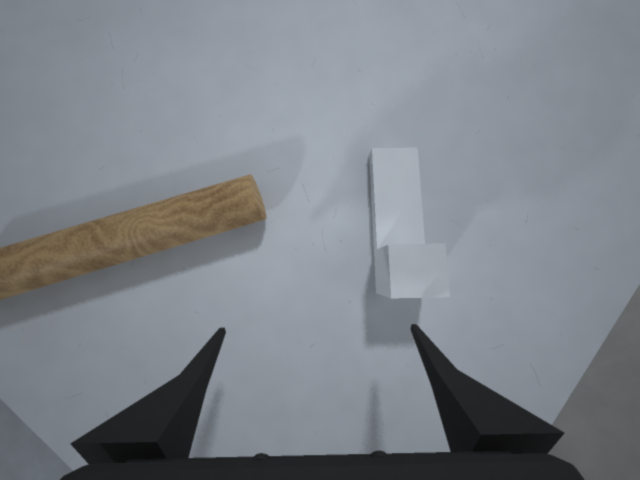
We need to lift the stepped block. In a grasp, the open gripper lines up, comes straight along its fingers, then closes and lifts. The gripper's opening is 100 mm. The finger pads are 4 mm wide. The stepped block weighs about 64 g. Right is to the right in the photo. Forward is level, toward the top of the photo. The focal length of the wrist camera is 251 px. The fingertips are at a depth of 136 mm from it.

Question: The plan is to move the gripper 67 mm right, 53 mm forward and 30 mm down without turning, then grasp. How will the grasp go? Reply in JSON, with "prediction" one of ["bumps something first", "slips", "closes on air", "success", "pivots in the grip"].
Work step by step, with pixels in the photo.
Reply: Open fingertips: (342, 239) and (487, 237)
Their height above the table: 20 mm
Way in: clear.
The fingers overlap it by 25 mm from their tips.
Width at the pads: 35 mm
Once gripped, the pads press on it head-on.
Weight: about 64 g
Center of mass: (402, 240)
The pads can hold that.
Answer: {"prediction": "success"}

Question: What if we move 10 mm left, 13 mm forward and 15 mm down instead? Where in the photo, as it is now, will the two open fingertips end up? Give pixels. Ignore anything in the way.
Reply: (219, 301) and (384, 298)

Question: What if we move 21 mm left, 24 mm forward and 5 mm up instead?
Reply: (184, 283) and (371, 281)

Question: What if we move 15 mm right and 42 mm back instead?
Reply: (249, 413) and (442, 409)

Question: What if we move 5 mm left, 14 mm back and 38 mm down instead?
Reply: (237, 338) and (383, 336)

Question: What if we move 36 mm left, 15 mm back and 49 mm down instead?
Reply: (198, 336) and (337, 334)

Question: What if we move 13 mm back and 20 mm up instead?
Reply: (207, 370) and (428, 366)

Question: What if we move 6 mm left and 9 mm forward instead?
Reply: (214, 312) and (398, 309)
